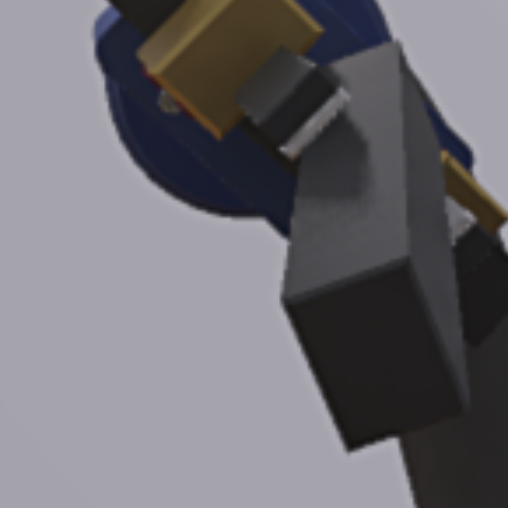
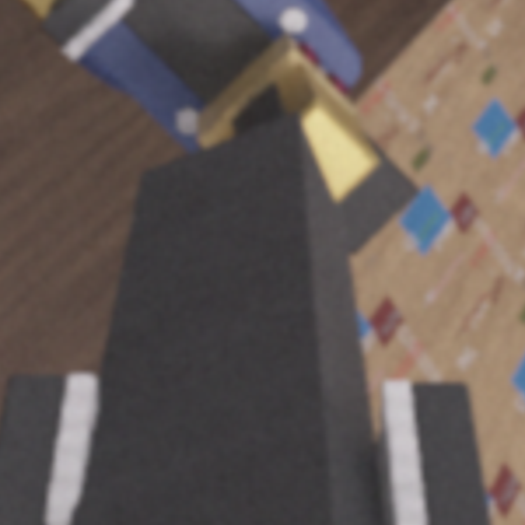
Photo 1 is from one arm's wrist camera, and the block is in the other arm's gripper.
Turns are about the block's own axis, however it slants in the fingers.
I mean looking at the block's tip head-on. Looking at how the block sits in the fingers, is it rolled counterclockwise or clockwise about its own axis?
Clockwise

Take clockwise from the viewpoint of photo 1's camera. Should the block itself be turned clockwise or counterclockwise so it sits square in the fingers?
Counterclockwise

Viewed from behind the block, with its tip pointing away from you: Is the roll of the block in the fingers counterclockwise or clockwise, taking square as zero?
Counterclockwise

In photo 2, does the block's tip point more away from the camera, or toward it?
Away

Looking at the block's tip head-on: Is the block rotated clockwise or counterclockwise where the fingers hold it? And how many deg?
23 degrees clockwise
